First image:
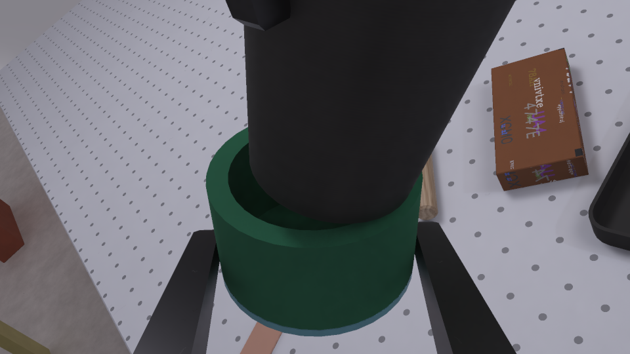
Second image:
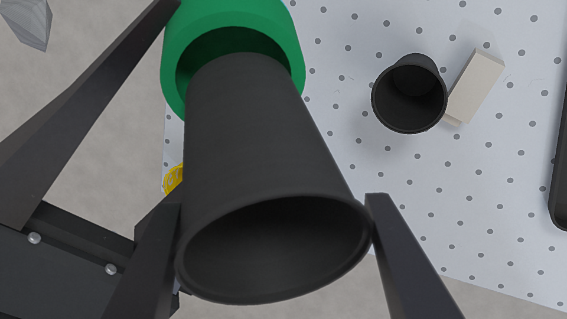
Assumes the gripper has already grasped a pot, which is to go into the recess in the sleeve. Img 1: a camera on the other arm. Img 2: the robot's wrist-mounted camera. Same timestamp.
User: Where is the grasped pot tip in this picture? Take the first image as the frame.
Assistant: (331, 162)
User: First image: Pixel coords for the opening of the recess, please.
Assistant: (313, 170)
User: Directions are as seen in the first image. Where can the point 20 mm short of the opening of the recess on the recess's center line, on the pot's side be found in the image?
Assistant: (311, 94)
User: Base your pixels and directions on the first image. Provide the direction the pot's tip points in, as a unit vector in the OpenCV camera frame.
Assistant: [-0.16, 0.73, 0.67]
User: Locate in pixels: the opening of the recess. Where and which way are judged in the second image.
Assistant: (234, 79)
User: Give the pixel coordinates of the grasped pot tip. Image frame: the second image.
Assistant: (239, 95)
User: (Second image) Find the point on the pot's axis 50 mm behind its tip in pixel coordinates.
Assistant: (267, 216)
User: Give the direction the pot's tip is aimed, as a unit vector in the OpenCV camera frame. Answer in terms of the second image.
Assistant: [-0.21, -0.74, 0.64]
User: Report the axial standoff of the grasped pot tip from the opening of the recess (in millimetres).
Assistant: 3.6 mm
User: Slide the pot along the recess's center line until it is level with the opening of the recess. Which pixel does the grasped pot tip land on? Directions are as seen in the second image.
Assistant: (239, 90)
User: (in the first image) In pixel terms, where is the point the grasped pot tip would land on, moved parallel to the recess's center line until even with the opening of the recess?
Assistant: (332, 175)
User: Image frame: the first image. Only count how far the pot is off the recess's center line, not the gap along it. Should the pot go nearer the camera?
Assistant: No
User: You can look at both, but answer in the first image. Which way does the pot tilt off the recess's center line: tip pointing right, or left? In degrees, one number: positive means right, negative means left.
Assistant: -11
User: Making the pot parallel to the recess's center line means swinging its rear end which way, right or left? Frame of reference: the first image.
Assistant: Left
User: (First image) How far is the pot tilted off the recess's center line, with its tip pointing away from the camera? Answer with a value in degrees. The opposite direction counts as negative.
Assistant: 3
